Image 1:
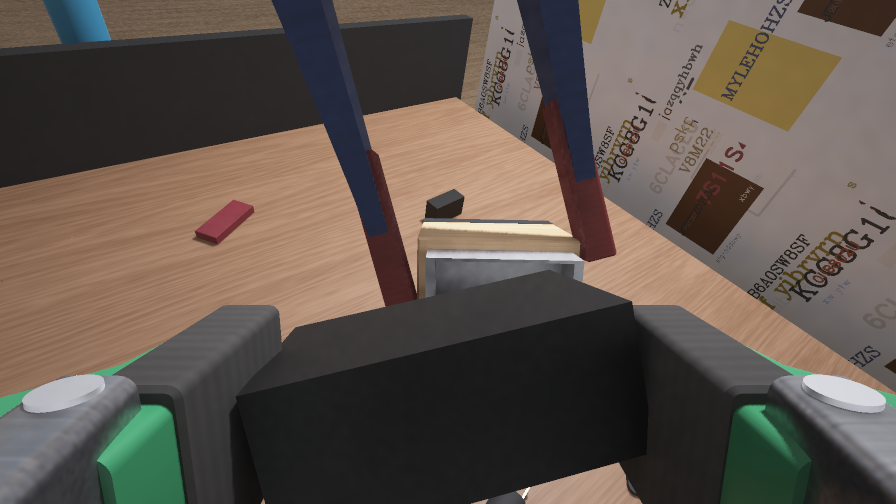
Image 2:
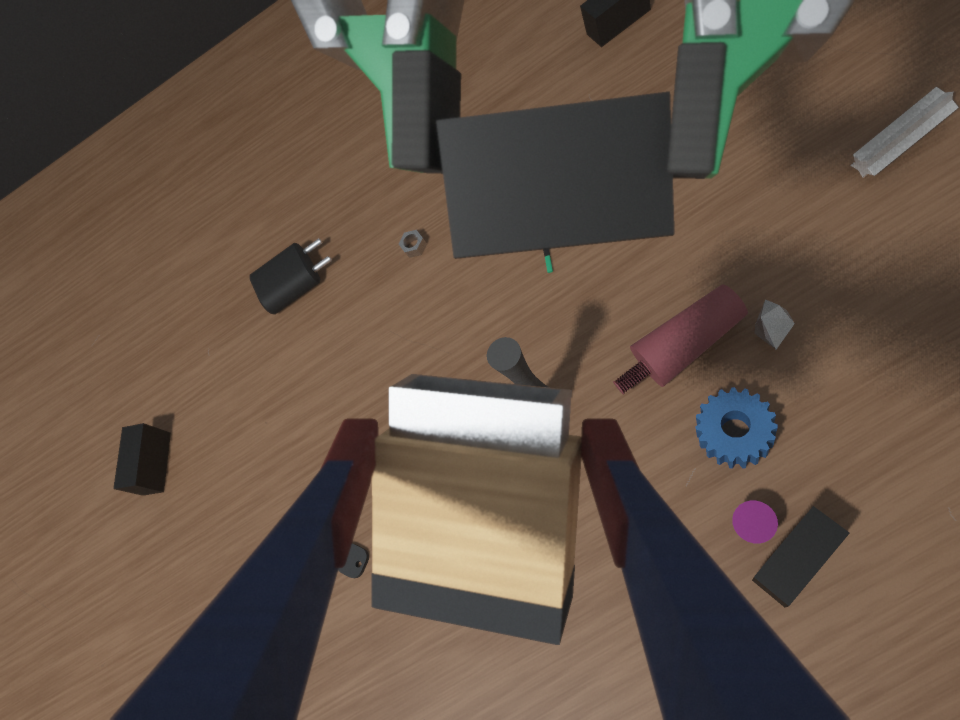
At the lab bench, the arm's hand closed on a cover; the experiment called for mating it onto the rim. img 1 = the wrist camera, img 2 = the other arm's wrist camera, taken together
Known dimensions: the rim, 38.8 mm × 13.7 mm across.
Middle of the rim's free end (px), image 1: (503, 286)
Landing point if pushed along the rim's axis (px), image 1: (440, 292)
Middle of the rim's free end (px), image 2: (481, 388)
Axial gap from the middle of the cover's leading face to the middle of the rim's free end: 33 mm
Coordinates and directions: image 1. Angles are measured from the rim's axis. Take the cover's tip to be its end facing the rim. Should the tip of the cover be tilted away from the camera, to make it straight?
No
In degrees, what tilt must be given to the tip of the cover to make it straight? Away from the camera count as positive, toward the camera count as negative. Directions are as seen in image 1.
-5°
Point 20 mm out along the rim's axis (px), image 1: (516, 314)
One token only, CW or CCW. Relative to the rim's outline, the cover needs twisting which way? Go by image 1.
CW
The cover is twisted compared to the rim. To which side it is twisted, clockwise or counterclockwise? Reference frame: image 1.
Counterclockwise
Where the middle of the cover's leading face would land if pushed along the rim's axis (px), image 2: (551, 393)
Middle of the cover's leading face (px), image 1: (436, 348)
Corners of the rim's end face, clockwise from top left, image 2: (389, 387), (412, 373), (571, 389), (561, 406)
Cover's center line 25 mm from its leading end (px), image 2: (550, 116)
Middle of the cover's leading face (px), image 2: (560, 241)
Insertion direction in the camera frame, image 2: [-0.03, 0.98, 0.22]
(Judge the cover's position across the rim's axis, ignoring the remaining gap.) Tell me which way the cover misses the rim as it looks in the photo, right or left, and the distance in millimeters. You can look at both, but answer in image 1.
Left, 16 millimeters
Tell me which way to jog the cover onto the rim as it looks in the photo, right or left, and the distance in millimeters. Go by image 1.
Right, 16 millimeters
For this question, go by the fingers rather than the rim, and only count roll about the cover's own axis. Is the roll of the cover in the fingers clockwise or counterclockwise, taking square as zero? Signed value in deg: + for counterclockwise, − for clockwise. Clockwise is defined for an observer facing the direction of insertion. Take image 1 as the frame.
12
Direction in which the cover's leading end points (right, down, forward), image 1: [-0.12, -0.10, 0.99]
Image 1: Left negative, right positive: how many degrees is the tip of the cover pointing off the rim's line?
-8°
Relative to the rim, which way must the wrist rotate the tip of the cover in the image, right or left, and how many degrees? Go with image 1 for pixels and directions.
Right, 8 degrees
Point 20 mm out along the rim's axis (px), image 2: (484, 300)
